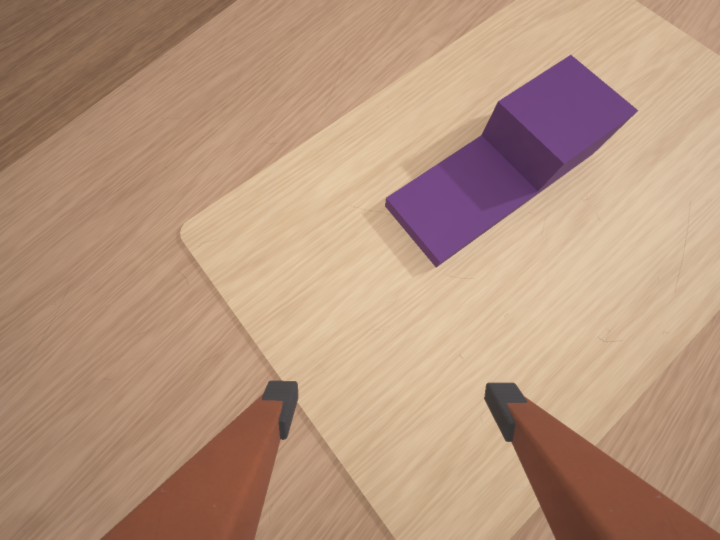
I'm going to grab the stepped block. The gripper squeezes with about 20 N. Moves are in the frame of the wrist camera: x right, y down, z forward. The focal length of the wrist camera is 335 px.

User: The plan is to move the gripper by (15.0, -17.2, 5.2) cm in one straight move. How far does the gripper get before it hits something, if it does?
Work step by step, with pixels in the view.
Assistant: Path of the gripper's tip: (391, 390) to (674, 17)
Height above the table: 8.6 cm to 8.6 cm
Nothing is in the way.
Answer: All the way
